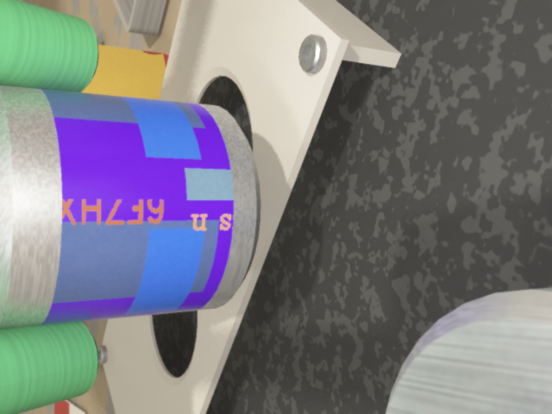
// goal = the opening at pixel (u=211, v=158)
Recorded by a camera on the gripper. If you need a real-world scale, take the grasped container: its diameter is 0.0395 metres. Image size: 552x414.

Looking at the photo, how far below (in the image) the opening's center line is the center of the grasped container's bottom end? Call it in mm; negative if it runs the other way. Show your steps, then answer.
Leading end at (215, 206), opening at (211, 158)
Gap along the axis ≈ 12.6 mm
Pushed straight in, it lands at (270, 207)
Its miss has a component of 46.7 px toward the bottom of the picture
Scale that way ≈ 4.39 px/mm
Offset = 46.7 / 4.39 = 10.6 mm
=> 10.6
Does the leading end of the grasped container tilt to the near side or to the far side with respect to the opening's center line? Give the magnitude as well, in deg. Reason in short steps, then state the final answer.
If it were straight, the grasped container would be seen about 66° from end-on
It's seen about 64° from end-on
Its back end leans 66 - 64 = 2° to the near side, so its leading end points to the far side
=> 2 degrees to the far side
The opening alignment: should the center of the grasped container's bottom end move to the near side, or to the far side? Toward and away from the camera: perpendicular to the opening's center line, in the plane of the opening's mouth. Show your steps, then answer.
Leading end at (215, 206), opening at (211, 158)
Gap along the axis ≈ 12.6 mm
Pushed straight in, it lands at (270, 207)
Its miss has a component of 60.1 px to the near side
Scale that way ≈ 1.93 px/mm
Offset = 60.1 / 1.93 = 31.1 mm
=> far side
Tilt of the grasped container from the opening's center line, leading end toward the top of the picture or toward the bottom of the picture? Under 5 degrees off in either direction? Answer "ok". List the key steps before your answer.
Leading end at (215, 206)
30 mm back along its center line: (58, 206)
If it were straight, that would be at (56, 205)
The difference has a component of 1.3 px toward the bottom of the picture
At about 5.77 px/mm, that's 1.3 / 5.77 = 0.2 mm
Its back end leans asin(0.2 / 30) = 0° that way
=> ok
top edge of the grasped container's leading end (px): (217, 116)
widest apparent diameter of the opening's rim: 165 px
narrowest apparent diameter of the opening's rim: 67 px
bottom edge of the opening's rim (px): (209, 240)
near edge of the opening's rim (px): (248, 157)
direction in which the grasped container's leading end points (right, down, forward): [0.85, 0.00, 0.53]
